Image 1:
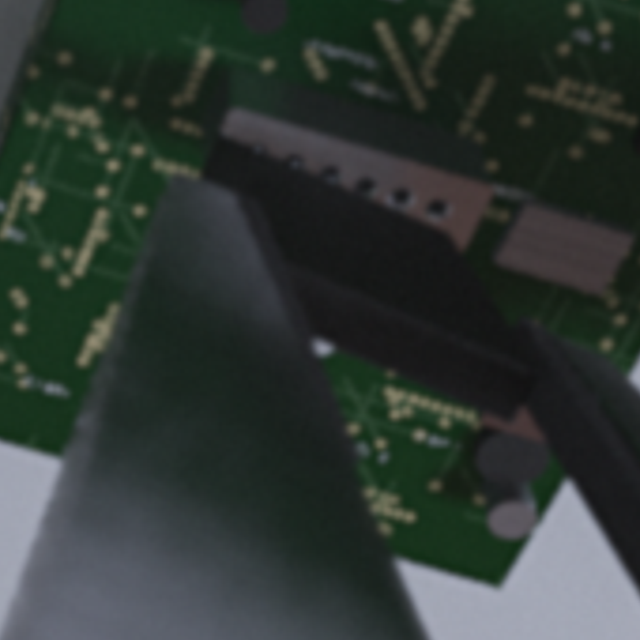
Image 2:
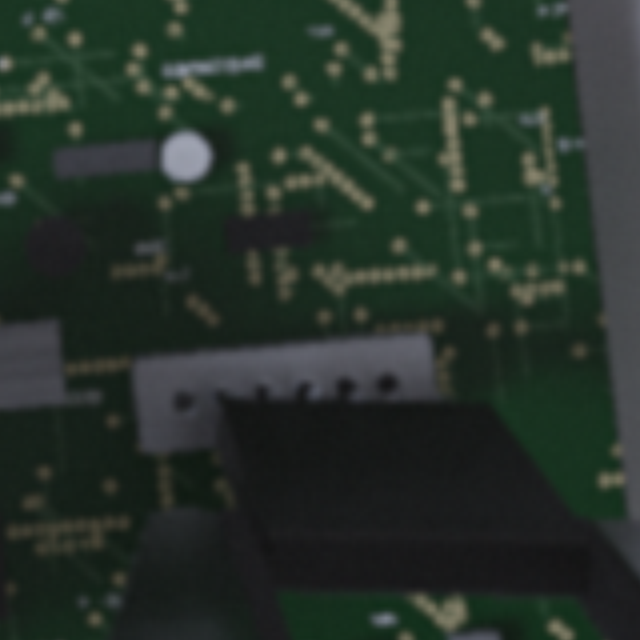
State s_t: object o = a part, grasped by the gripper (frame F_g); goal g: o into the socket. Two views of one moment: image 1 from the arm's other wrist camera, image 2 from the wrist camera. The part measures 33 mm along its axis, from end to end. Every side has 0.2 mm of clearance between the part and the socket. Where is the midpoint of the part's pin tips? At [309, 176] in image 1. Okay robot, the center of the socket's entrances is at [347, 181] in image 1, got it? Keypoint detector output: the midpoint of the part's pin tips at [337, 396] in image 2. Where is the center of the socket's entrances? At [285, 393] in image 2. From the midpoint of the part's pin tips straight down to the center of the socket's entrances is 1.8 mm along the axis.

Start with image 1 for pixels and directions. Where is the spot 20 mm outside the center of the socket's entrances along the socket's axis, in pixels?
[374, 325]

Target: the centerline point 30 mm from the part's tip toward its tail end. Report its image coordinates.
[381, 321]

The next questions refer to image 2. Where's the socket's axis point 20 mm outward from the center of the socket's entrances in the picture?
[319, 416]

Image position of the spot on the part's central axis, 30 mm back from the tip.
[415, 544]

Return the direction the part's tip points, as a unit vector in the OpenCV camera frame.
[0.01, -0.18, 0.98]

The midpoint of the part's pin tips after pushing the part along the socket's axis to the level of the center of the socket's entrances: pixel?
[334, 394]

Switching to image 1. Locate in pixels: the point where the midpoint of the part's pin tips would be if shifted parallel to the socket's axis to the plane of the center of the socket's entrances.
[307, 165]

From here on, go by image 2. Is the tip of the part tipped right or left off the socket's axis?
Left

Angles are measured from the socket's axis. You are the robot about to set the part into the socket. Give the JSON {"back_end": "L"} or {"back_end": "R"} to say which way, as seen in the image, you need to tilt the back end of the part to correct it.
{"back_end": "L"}

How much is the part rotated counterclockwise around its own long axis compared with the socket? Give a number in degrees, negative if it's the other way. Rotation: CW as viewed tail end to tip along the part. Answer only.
-7

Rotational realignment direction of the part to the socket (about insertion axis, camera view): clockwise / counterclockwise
counterclockwise

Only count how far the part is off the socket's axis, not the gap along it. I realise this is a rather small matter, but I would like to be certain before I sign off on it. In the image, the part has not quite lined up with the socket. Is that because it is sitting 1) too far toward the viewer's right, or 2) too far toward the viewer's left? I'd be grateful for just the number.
1

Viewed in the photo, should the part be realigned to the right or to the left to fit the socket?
Left

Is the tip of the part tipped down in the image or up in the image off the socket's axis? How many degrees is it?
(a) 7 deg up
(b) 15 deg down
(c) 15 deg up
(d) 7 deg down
c

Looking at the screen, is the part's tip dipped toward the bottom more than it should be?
No

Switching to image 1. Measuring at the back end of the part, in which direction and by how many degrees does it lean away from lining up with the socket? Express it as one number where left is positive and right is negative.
-7°

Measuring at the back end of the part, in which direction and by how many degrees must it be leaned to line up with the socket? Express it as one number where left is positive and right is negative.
+7°
